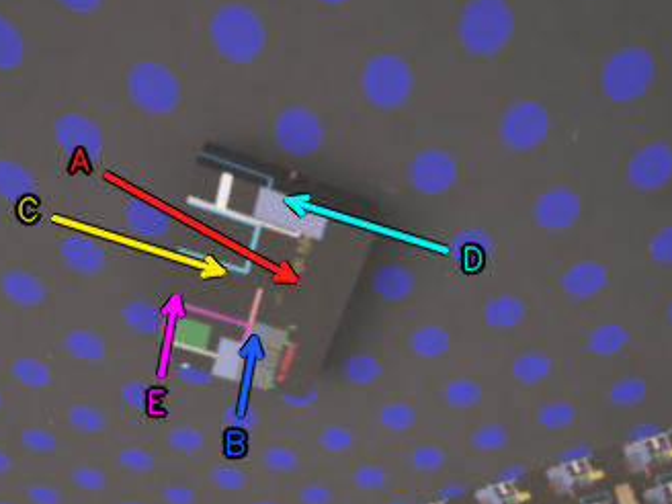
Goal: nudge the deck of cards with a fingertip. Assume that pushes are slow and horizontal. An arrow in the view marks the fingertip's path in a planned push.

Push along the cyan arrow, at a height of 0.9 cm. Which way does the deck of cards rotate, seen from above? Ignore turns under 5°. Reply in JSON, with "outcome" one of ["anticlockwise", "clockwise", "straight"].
{"outcome": "anticlockwise"}
